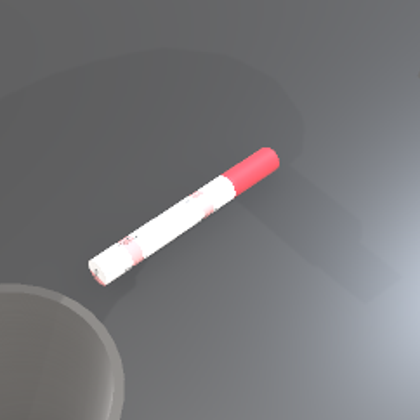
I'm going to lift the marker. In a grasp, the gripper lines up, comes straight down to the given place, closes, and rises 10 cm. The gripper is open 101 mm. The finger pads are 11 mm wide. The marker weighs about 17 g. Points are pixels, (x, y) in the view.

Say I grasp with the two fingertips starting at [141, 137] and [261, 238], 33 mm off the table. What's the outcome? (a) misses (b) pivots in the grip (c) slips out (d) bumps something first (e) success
a
